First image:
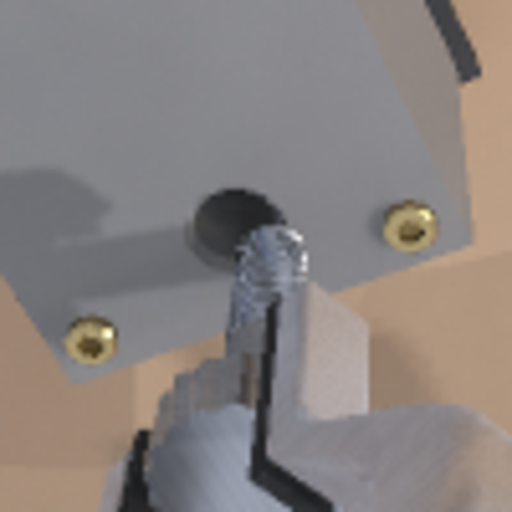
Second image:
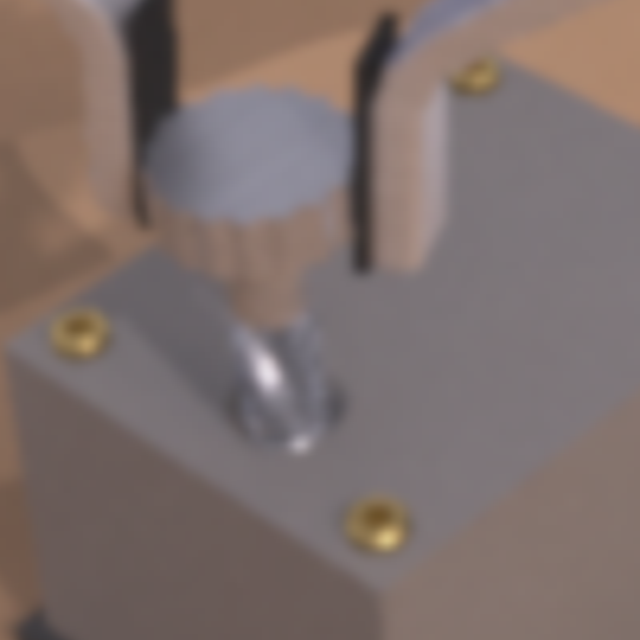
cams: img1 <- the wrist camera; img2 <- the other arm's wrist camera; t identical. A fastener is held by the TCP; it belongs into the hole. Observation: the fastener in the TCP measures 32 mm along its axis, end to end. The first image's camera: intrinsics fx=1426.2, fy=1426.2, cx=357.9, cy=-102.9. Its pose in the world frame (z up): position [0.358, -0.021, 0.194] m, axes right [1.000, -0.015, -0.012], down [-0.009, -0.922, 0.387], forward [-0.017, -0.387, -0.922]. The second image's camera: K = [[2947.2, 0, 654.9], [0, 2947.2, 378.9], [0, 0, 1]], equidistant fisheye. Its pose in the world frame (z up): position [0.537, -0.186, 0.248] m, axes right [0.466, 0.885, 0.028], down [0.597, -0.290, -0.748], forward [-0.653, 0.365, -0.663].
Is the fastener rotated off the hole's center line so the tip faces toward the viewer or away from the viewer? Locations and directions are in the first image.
Toward
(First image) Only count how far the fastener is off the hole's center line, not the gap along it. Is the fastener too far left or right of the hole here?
right
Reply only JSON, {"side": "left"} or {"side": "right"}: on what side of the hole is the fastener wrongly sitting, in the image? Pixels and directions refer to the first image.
{"side": "right"}
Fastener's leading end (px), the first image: (273, 252)
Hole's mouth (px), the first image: (235, 230)
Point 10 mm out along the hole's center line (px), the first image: (226, 288)
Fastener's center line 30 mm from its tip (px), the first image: (250, 467)
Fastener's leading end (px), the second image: (287, 421)
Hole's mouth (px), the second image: (286, 403)
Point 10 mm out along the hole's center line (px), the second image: (280, 323)
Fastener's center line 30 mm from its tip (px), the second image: (253, 168)
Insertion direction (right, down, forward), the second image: [-0.03, 0.75, 0.66]
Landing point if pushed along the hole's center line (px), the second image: (288, 436)
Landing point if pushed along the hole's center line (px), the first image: (274, 241)
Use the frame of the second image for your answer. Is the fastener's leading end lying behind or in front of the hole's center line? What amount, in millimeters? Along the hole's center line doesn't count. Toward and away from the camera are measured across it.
In front, 5 mm
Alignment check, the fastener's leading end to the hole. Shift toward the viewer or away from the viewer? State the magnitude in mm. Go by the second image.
Away, 5 mm
